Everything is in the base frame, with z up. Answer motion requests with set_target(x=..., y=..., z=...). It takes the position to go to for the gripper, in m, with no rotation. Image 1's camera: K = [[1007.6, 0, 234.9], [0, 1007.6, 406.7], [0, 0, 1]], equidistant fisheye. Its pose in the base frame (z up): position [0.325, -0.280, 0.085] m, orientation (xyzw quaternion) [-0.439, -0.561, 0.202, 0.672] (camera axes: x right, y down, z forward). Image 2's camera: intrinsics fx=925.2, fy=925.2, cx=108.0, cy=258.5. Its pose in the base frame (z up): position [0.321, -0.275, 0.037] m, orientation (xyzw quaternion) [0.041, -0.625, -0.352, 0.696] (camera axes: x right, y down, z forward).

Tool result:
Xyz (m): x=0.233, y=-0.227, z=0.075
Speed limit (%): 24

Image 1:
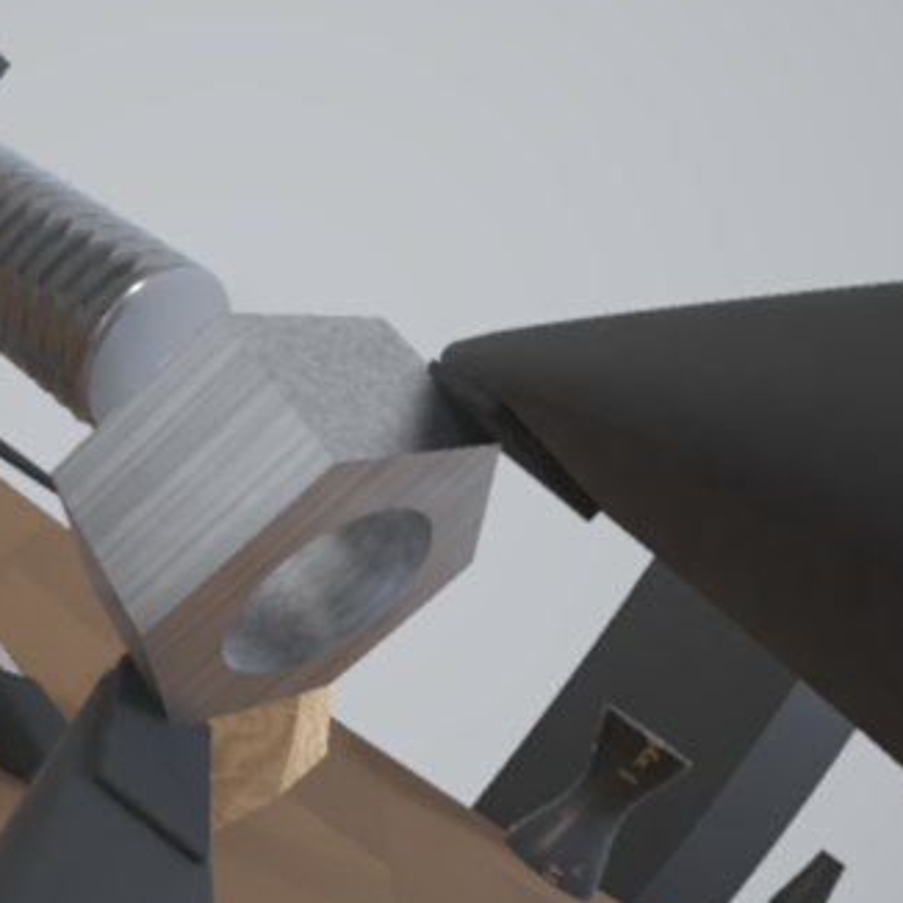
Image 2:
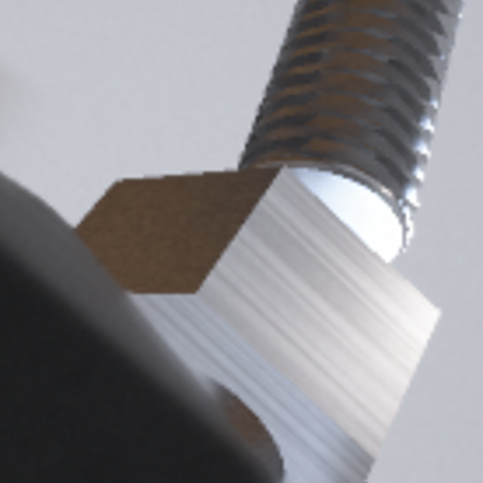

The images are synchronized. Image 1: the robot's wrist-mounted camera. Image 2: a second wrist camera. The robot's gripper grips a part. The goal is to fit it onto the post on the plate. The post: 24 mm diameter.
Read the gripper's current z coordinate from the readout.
0.075 m

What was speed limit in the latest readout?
24%
